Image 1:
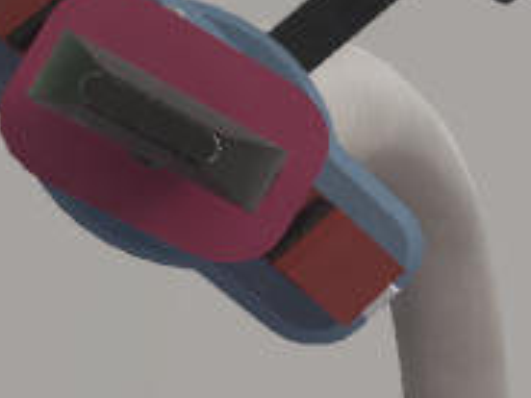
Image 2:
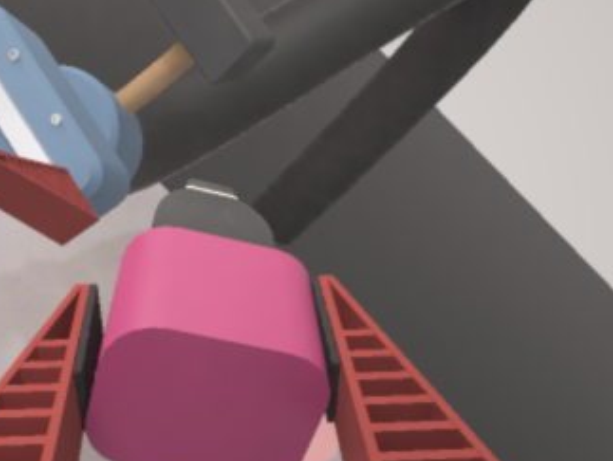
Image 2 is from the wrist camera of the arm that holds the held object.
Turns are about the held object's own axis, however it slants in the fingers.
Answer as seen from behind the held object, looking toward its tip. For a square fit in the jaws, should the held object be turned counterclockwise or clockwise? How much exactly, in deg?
16 degrees counterclockwise

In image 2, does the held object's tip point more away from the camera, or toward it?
Away

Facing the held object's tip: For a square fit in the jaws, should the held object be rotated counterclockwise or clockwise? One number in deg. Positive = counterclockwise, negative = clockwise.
-16

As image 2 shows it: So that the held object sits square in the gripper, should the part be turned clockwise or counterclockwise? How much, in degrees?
16 degrees counterclockwise
